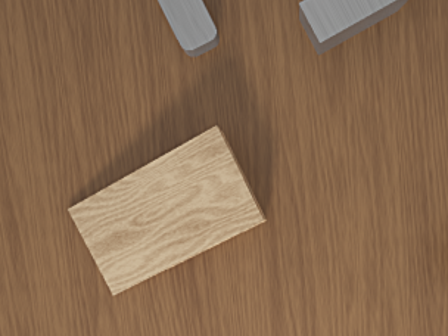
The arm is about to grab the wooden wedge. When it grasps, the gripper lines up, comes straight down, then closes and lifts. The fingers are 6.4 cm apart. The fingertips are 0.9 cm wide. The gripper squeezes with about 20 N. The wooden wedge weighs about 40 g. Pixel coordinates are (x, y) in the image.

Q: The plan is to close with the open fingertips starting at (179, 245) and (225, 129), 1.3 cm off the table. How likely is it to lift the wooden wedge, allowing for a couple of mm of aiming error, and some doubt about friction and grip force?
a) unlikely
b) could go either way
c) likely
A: a
